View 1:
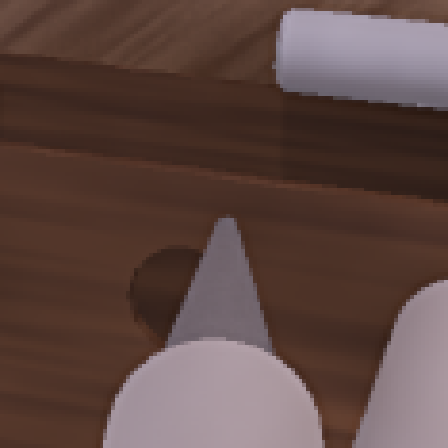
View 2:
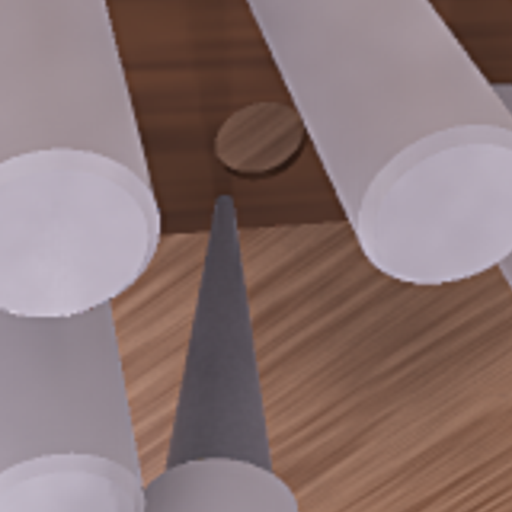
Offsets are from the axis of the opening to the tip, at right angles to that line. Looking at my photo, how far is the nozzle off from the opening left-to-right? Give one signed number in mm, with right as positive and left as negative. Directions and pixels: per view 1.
+5 mm

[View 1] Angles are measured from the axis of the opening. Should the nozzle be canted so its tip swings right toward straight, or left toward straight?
Right

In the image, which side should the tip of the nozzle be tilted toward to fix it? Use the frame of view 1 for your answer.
Right

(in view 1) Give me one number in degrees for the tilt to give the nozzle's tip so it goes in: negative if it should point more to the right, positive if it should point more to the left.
-12°

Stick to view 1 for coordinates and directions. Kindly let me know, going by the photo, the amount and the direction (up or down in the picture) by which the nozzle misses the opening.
Up, 9 mm

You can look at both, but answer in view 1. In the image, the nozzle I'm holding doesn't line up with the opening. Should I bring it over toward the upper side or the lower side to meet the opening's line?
lower
